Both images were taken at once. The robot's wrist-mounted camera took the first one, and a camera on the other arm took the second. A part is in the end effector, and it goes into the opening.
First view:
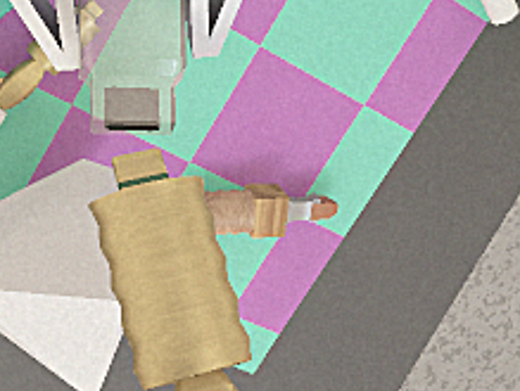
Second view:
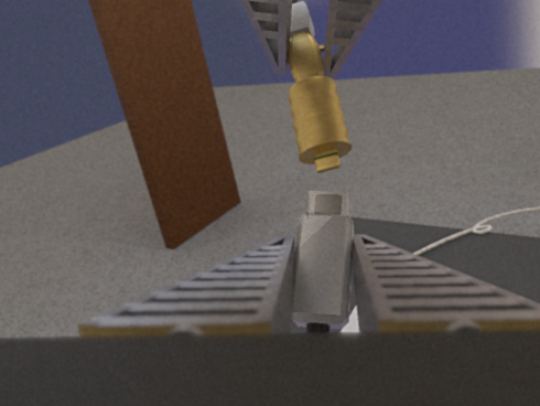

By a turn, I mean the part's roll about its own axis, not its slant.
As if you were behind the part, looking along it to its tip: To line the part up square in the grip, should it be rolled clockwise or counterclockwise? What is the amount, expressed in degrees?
counterclockwise, 15 degrees

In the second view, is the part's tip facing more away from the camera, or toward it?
toward
